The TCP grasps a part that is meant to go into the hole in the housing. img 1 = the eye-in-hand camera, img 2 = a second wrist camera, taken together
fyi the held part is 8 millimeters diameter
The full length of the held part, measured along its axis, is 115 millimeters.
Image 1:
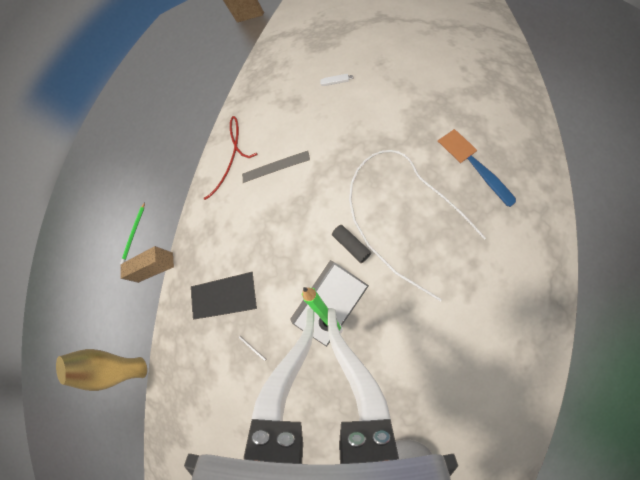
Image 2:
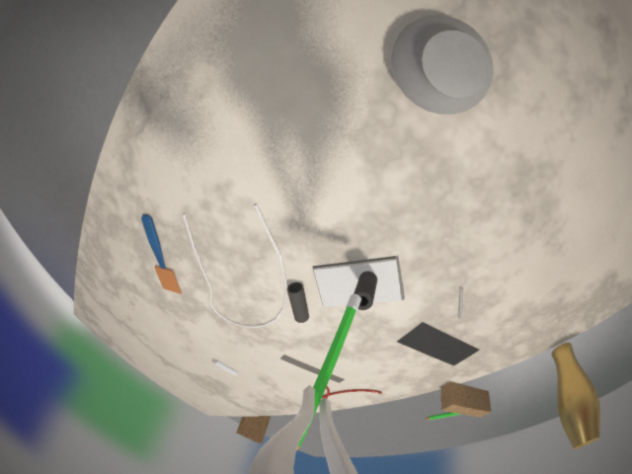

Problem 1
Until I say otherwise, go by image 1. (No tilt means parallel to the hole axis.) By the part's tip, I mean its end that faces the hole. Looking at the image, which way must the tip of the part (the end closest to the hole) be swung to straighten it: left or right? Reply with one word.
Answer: left
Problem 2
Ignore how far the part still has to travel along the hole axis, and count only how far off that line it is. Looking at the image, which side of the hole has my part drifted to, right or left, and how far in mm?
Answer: Right, 9 mm
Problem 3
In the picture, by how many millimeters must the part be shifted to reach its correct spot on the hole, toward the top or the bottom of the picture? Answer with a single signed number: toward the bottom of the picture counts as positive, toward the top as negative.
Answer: -5 mm
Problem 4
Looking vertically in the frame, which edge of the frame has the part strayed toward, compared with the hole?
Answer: The bottom edge
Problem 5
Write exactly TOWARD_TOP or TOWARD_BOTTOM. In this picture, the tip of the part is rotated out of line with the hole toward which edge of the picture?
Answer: TOWARD_BOTTOM
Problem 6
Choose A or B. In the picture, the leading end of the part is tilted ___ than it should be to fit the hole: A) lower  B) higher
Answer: A
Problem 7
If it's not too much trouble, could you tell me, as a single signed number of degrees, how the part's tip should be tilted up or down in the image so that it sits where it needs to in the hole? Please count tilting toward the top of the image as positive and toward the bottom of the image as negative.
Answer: +20°
